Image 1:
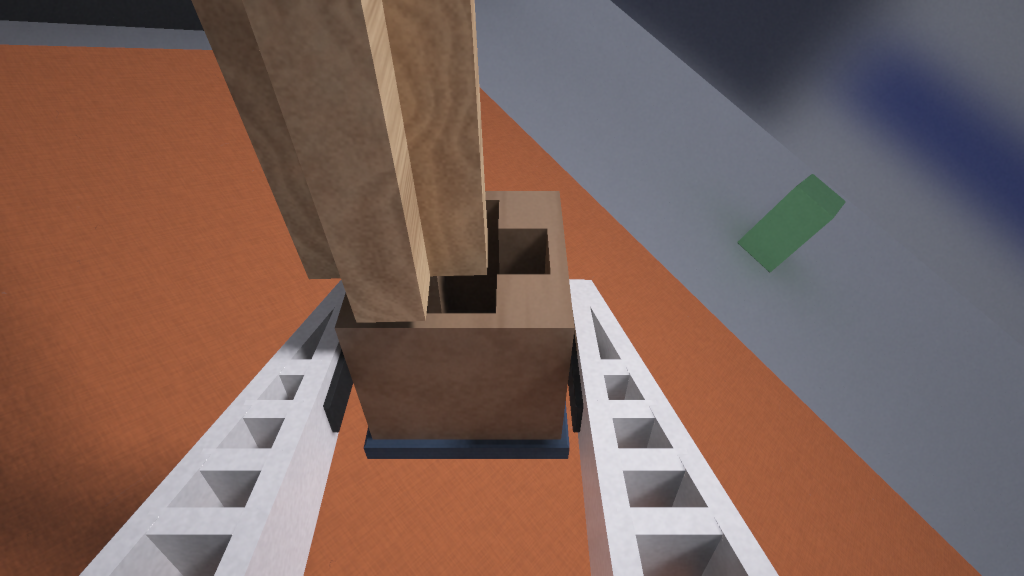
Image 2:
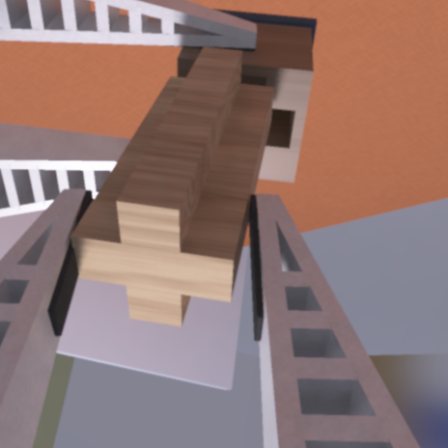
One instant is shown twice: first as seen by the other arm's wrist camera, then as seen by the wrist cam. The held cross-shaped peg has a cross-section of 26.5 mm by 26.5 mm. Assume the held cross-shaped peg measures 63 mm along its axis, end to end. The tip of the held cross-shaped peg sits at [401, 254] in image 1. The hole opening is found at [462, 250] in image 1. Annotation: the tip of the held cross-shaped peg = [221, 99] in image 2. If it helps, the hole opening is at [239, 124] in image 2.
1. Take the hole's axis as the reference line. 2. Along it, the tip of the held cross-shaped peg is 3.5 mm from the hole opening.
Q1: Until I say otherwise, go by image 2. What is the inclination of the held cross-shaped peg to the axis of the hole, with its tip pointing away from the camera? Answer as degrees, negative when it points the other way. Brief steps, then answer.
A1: Tip at [221, 99]
50 mm back along its center line: [171, 220]
If it were straight, that would be at [189, 224]
The difference has a component of 0.0 px farther from the camera
At about 4.12 px/mm, that's 0.0 / 4.12 = 0.0 mm
Its tail end leans asin(0.0 / 50) = 0° that way
Answer: 0

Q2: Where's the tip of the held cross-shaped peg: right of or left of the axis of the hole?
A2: Left

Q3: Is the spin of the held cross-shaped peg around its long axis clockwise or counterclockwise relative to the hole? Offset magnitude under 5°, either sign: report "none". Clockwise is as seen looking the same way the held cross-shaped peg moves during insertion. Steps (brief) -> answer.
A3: Across its tip, its midline runs from [170, 93] to [272, 104]
Matched to the hole, that would run from [170, 92] to [272, 106]
So it's rolled about 1° counterclockwise
Answer: none

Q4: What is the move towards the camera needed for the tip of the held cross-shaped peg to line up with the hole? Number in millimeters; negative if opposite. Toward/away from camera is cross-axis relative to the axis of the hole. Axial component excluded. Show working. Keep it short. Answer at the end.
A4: Image 2: tip at [221, 99], hole at [239, 124]
Image 1: tip at [401, 254], hole at [462, 250]
Let g be the gap along the axis, d the offset away from image 2's camera, and s the offset to the right in image 2
s ≈ -6.2 mm
In image 2 it looks -5.6 mm out along the axis: 0.5 g + 0.87 d + 0.04 s = -5.6
In image 1 it looks 0.1 mm out along the axis: 0.76 g - 0.15 d + 0.63 s = 0.1
Solving: g = 3.6 mm, d = -8.2 mm
Answer: -8.2

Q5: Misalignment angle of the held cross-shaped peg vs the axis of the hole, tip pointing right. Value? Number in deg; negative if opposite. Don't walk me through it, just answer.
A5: +4

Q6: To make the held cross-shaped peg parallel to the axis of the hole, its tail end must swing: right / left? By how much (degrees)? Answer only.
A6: 4° right

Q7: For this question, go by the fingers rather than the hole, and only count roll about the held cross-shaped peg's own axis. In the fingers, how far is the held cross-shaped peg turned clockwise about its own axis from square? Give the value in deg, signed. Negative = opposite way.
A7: 0
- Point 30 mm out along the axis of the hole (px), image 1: [447, 70]
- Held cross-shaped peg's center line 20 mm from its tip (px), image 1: [376, 142]
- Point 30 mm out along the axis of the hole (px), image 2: [228, 190]
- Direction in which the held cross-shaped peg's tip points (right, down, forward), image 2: [0.18, -0.60, 0.78]
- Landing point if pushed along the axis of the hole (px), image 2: [222, 92]
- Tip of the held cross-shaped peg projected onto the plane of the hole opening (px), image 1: [404, 271]

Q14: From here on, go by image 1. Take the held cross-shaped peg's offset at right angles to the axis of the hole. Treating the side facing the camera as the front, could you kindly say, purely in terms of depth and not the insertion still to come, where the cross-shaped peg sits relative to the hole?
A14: In front of it

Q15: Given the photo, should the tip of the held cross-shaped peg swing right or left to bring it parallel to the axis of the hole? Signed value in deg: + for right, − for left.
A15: -1
